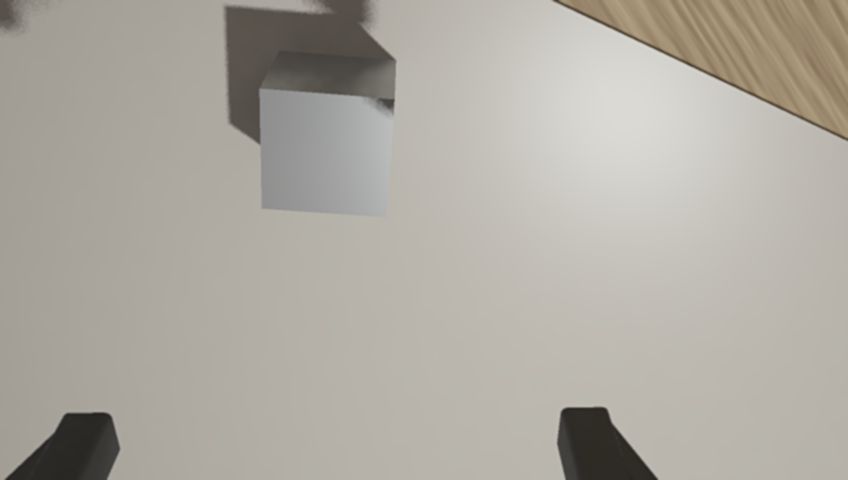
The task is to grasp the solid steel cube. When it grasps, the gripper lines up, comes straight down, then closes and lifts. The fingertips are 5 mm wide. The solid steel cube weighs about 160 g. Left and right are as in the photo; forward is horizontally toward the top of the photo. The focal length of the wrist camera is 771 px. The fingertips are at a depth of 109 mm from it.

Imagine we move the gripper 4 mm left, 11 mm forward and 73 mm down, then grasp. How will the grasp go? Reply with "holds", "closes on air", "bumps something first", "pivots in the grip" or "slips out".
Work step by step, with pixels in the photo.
Open fingertips: (197, 151) and (483, 149)
Their height above the table: 21 mm
Way in: clear.
The fingers overlap it by 6 mm from their tips.
Width at the pads: 26 mm
Once gripped, the pads press on it head-on.
Weight: about 160 g
Center of mass: (331, 131), 1 mm horizontally from the middle of where it's gripped
The pads can hold that.
Answer: holds
